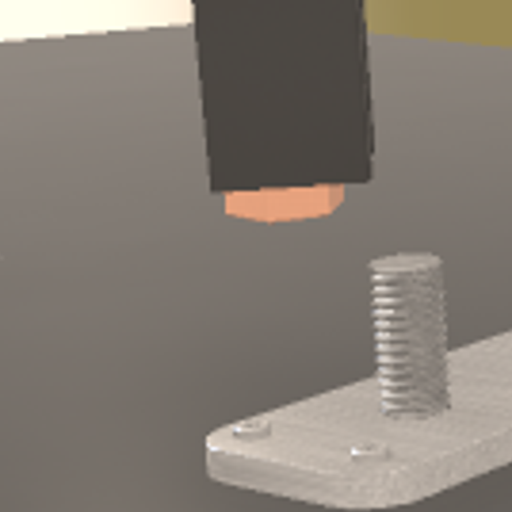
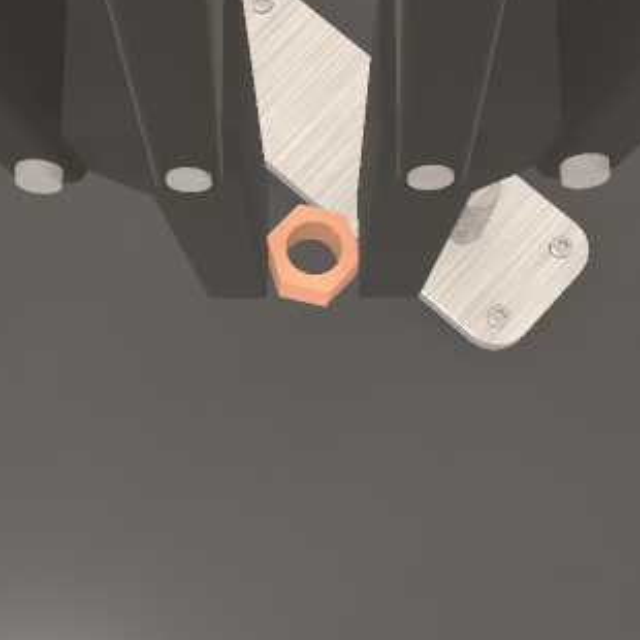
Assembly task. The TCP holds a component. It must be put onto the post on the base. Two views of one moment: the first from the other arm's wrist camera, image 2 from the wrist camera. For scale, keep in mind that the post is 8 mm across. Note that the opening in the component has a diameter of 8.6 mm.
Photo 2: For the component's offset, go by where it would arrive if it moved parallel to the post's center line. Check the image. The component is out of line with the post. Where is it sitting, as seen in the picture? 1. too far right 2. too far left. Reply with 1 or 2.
2
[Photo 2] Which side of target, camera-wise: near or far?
Near.
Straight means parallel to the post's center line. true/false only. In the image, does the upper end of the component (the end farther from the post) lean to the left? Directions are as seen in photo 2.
false
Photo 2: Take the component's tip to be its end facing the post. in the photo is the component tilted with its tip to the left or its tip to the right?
left
